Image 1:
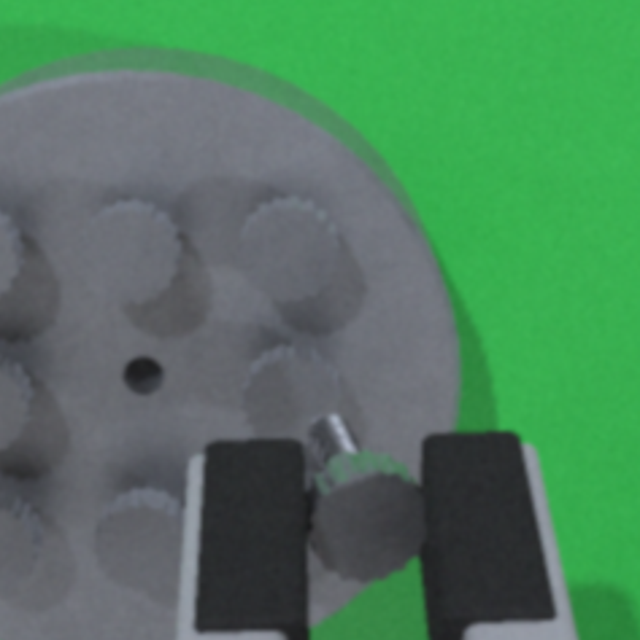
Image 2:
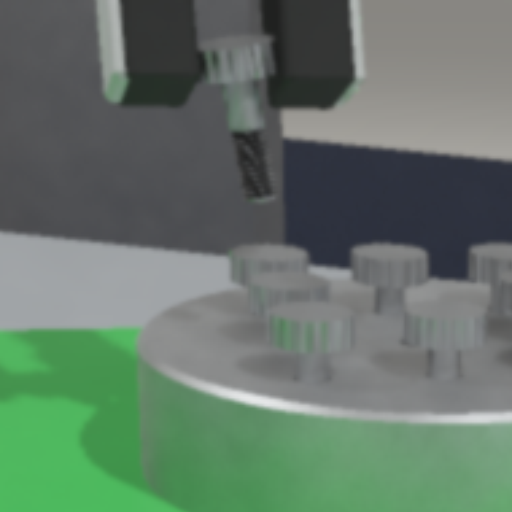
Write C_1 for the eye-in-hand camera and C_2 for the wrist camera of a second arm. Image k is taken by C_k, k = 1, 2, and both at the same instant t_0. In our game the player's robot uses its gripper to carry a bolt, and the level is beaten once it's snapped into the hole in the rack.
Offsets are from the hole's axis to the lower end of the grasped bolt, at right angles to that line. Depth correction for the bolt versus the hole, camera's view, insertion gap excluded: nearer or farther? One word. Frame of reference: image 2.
farther
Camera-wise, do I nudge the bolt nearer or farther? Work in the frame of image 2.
farther
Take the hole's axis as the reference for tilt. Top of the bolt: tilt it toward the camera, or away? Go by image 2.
Away
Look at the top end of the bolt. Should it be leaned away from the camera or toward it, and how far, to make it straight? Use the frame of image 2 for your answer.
Away from the camera, 2 degrees
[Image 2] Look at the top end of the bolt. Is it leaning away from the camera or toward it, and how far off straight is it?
Toward the camera, 2 degrees
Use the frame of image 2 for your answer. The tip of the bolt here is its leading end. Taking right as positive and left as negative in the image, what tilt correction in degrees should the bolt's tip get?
-9°
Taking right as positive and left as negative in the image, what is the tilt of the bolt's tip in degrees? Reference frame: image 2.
9°
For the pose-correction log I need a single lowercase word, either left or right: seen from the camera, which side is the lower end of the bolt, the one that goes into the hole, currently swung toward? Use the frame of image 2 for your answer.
right
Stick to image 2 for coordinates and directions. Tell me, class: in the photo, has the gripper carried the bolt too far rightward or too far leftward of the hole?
It has carried it too far leftward.
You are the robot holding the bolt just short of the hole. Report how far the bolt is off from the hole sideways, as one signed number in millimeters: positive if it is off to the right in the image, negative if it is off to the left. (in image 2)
-22.4 mm
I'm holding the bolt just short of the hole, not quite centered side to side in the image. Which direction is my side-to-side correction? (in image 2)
Rightward.
